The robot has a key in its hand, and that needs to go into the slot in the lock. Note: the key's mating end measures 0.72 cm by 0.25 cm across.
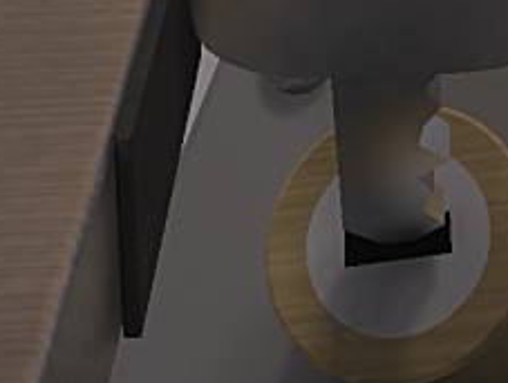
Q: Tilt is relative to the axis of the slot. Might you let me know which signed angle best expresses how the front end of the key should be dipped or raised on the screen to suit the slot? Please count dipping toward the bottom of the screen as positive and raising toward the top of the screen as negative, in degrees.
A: -5.7°
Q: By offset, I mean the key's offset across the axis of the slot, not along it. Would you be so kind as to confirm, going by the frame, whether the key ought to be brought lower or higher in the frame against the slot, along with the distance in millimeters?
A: Lower, 1 mm
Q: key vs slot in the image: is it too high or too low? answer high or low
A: high
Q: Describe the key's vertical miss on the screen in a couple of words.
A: Too far up
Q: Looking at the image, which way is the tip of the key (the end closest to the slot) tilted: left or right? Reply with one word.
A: left
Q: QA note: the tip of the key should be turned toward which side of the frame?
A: Right
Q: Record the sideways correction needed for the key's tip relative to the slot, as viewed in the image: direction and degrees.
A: Right, 14.4°
